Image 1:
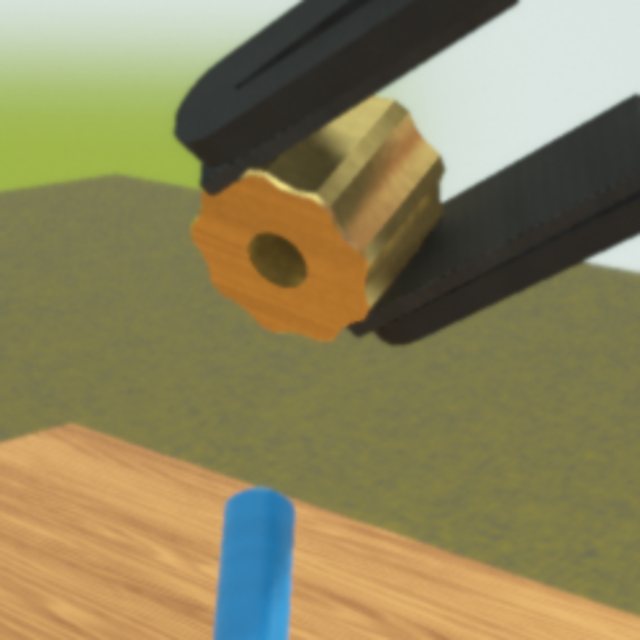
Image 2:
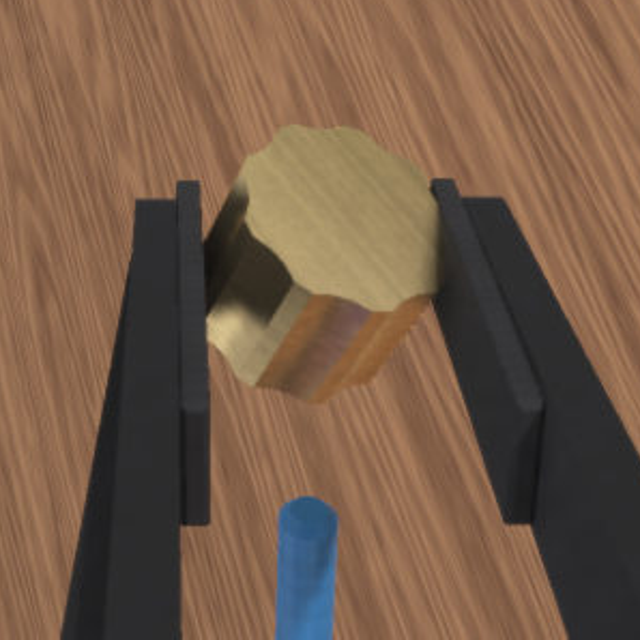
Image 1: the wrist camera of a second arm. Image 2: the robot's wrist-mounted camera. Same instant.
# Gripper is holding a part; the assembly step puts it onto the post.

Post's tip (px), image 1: (260, 501)
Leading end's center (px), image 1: (277, 260)
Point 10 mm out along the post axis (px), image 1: (266, 419)
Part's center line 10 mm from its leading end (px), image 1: (326, 201)
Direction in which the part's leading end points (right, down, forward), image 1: [-0.57, 0.69, -0.45]
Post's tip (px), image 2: (308, 509)
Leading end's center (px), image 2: (287, 308)
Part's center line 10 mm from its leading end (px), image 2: (323, 251)
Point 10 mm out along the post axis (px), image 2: (311, 434)
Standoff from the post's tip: 27.6 mm
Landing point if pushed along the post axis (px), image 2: (281, 527)
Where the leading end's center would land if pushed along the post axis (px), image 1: (261, 472)
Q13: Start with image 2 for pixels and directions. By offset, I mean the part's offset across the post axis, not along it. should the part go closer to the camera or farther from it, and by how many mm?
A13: farther from the camera, 2.9 mm
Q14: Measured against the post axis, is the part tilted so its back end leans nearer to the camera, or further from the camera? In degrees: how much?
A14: 20° nearer
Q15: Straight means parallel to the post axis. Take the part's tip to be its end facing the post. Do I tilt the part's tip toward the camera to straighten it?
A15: Yes.
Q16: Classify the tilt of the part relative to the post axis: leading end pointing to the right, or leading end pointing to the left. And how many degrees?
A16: 19° left
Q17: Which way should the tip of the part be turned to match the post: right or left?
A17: Right
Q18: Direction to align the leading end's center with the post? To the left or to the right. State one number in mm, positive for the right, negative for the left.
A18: 2.8
